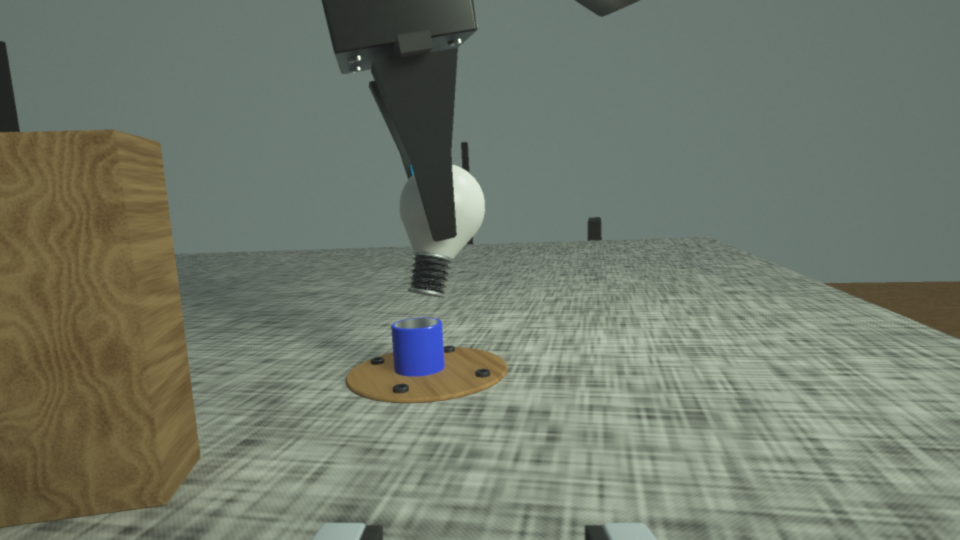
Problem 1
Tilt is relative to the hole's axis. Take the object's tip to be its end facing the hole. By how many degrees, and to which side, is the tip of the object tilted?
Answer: 14° to the left

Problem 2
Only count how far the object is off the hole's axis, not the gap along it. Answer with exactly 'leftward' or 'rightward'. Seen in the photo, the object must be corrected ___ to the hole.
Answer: leftward

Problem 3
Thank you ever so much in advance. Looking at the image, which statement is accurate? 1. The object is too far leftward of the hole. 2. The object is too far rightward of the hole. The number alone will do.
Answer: 2

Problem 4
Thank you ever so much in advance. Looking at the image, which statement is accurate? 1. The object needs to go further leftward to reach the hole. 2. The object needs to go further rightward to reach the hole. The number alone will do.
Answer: 1

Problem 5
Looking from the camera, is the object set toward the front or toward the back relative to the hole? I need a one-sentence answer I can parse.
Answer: It is set toward the back.

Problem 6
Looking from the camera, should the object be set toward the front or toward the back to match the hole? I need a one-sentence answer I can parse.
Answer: It should be set toward the front.

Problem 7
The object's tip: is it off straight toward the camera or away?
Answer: Toward, by 13°.

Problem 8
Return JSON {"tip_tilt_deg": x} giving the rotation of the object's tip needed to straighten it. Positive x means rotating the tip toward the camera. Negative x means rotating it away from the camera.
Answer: {"tip_tilt_deg": -13}
